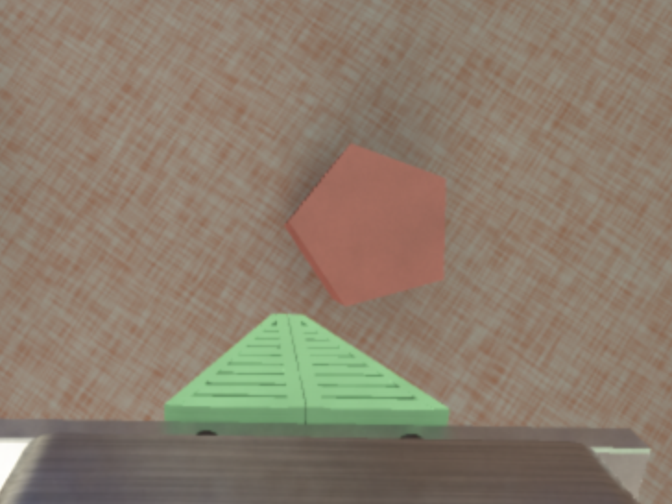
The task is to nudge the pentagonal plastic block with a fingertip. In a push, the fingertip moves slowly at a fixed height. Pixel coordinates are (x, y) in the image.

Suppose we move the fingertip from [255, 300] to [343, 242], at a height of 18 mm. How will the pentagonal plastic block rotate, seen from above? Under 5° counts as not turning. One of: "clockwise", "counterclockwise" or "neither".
neither
